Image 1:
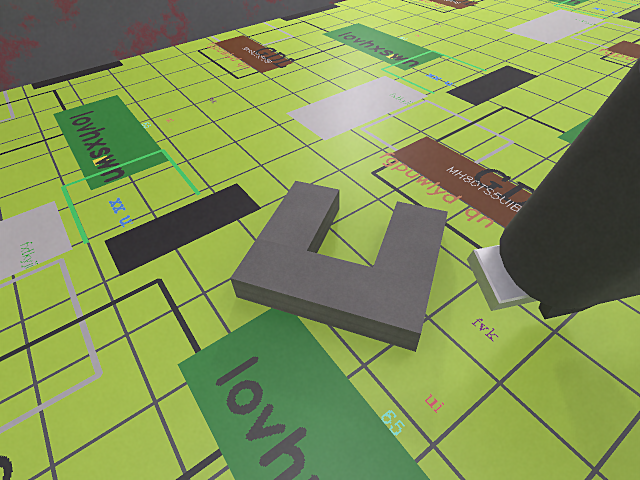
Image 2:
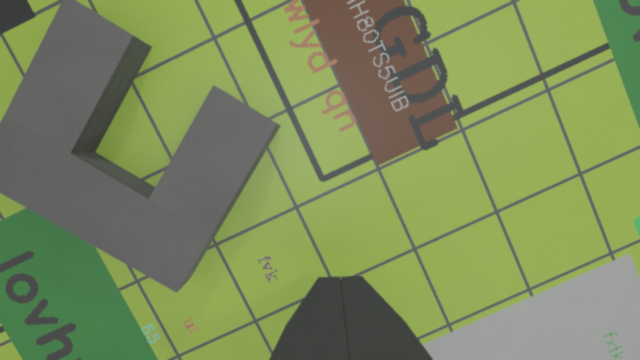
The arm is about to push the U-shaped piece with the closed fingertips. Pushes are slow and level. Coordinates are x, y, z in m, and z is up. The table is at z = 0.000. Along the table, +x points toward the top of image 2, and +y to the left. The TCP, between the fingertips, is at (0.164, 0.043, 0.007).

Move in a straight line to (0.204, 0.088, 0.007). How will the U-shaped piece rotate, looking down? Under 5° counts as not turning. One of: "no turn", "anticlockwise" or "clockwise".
anticlockwise
